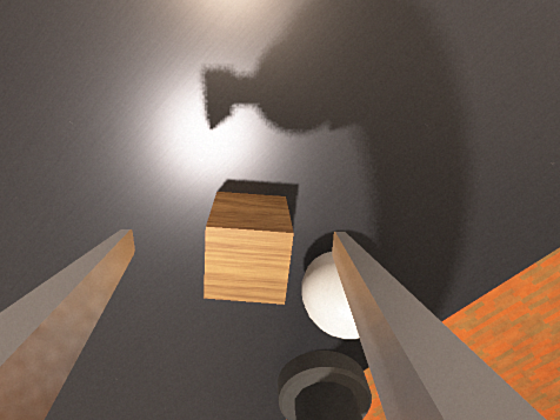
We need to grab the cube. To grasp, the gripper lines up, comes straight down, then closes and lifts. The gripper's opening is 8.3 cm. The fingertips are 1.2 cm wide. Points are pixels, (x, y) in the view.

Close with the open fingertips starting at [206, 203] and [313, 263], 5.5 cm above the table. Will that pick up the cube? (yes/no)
no
